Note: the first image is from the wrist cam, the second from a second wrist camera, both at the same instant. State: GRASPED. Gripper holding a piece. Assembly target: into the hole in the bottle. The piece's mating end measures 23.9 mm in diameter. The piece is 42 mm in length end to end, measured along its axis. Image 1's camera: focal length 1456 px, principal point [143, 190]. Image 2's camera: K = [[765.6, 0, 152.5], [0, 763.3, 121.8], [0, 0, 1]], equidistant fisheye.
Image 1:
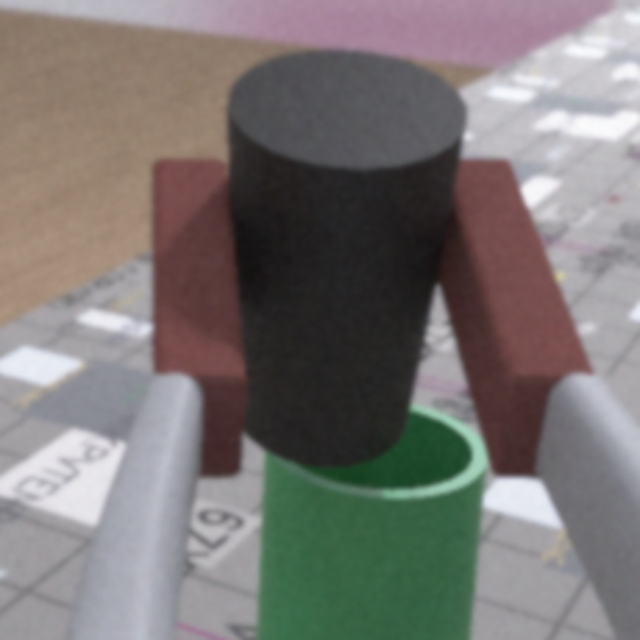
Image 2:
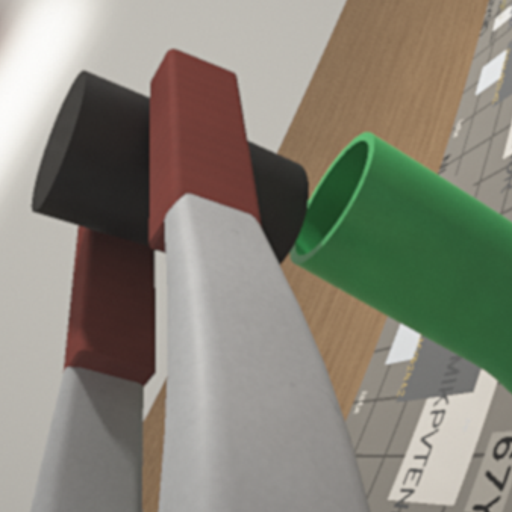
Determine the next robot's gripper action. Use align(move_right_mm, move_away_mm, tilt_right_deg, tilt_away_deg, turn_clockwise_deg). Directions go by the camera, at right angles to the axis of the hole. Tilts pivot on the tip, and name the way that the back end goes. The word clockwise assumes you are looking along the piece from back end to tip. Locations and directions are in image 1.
align(7.0, 4.4, -2, 17, 0)
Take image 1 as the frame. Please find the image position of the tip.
[320, 406]
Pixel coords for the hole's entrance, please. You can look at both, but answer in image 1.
[375, 444]
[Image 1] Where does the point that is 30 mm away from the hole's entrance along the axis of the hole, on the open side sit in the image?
[390, 216]
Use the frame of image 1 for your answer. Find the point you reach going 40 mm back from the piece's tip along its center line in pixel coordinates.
[345, 124]
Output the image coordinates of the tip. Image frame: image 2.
[277, 217]
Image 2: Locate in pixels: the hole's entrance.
[331, 197]
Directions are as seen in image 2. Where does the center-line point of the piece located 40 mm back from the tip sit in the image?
[70, 145]
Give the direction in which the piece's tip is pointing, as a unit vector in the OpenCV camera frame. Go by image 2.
[0.91, 0.34, 0.25]
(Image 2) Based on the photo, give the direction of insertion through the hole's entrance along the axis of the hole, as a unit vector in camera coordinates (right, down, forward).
[0.86, 0.50, 0.01]
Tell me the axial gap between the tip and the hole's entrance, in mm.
7 mm
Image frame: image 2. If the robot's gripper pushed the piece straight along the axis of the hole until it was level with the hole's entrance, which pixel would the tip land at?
[306, 235]
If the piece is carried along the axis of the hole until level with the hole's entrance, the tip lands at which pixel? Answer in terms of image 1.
[317, 455]
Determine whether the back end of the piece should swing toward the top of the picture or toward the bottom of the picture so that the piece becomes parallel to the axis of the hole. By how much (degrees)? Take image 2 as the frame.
Up, 10 deg
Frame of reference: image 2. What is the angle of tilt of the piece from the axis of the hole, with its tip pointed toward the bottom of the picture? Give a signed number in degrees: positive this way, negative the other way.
-10
